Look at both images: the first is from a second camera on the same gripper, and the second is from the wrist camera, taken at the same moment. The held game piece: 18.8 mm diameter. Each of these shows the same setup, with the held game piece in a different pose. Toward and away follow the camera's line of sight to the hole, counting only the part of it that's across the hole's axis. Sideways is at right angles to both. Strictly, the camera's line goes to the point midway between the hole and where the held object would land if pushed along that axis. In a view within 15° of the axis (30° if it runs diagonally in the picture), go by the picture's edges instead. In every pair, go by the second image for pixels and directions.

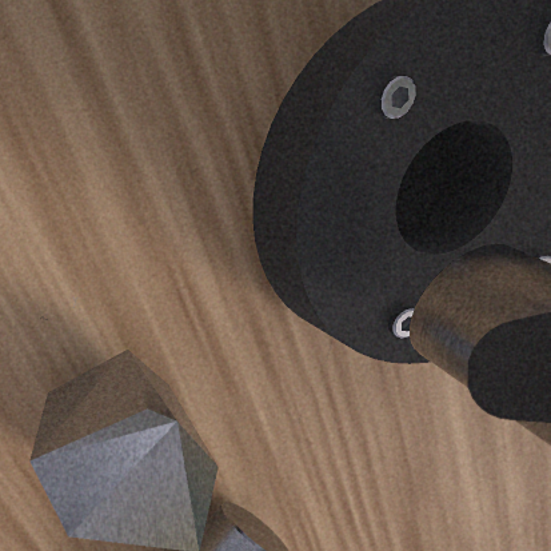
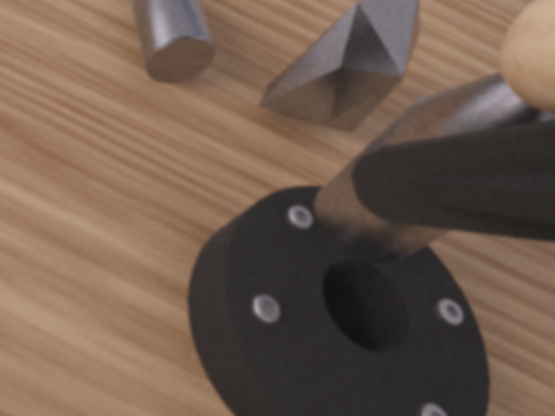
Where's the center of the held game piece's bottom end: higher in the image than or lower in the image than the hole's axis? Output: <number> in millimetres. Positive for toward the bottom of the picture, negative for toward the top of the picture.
-15.0
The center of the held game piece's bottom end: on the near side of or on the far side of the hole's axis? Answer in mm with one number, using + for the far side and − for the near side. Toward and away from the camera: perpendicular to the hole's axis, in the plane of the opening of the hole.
-1.9
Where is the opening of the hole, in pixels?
(365, 303)

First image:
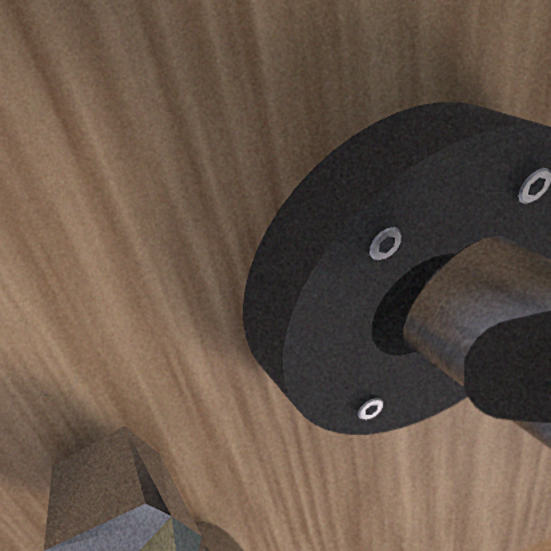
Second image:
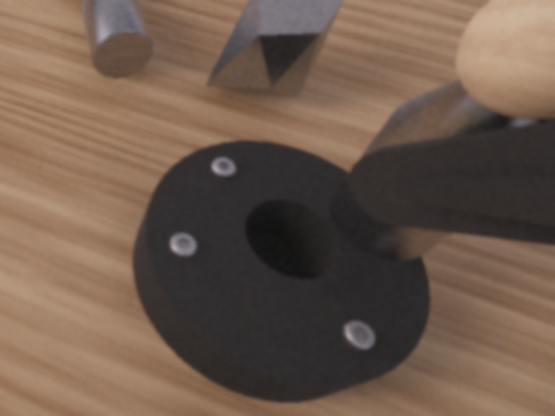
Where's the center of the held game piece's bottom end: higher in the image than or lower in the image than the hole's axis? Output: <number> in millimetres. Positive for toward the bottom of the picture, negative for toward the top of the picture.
8.7
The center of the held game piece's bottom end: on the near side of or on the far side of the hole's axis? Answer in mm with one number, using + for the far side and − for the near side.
8.6
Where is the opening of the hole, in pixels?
(291, 237)

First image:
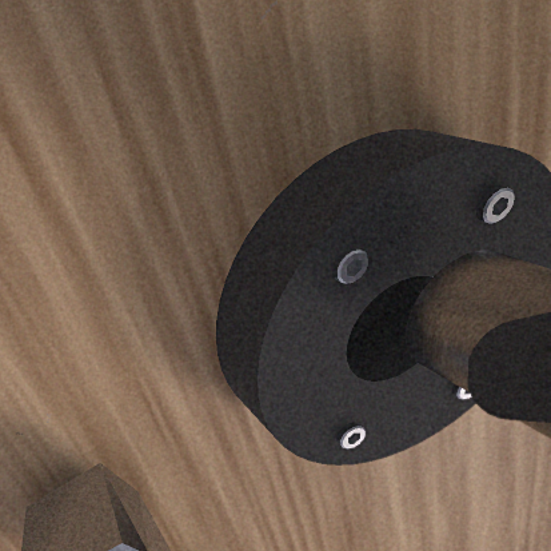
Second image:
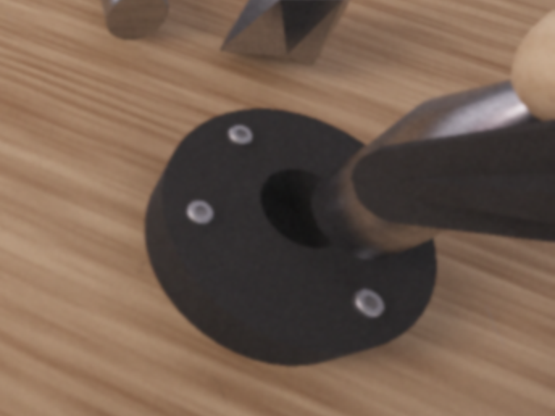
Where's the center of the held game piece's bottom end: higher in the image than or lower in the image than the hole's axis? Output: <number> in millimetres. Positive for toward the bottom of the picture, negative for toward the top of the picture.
7.5
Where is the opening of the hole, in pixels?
(305, 206)

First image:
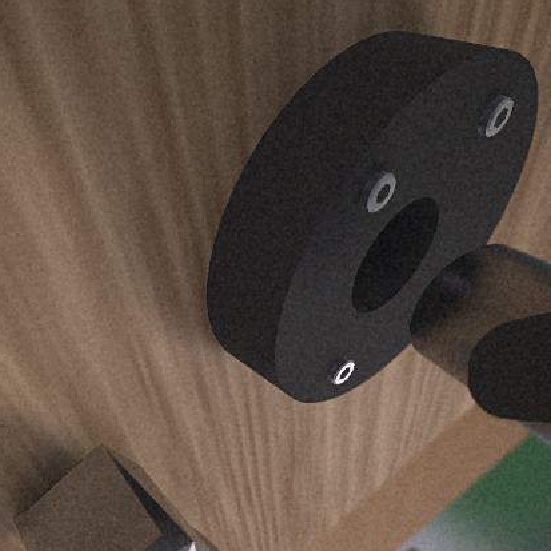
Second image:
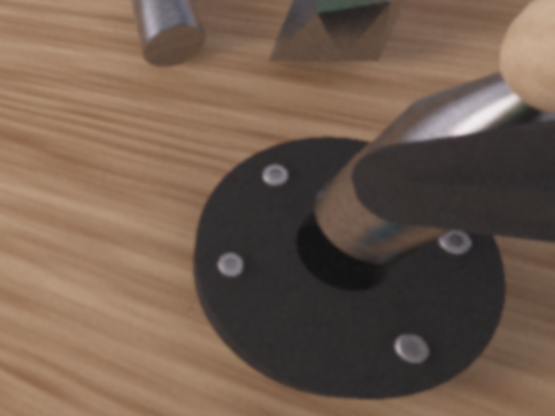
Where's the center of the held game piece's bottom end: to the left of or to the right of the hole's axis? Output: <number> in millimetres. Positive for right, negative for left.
-0.8
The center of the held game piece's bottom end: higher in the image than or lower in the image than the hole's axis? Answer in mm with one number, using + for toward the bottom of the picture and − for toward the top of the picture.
-1.5
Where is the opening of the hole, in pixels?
(346, 246)

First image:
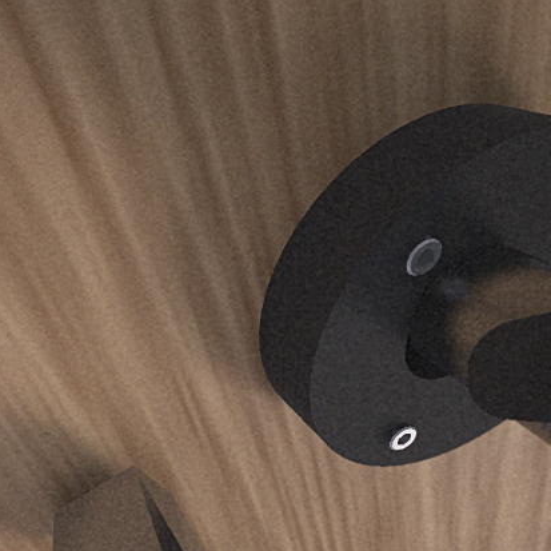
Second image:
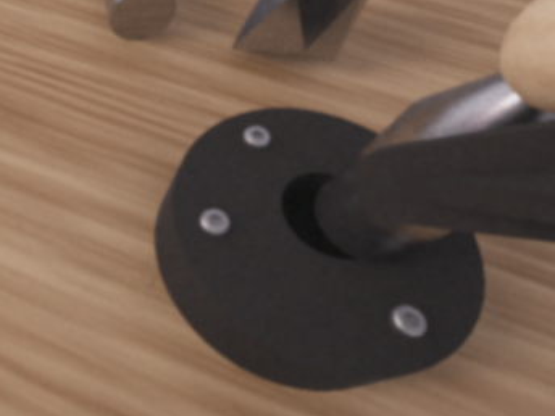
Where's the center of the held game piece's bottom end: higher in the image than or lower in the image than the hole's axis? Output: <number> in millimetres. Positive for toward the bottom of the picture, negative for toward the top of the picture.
4.4
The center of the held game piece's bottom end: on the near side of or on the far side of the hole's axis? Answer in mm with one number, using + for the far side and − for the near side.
3.0
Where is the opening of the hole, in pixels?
(331, 213)
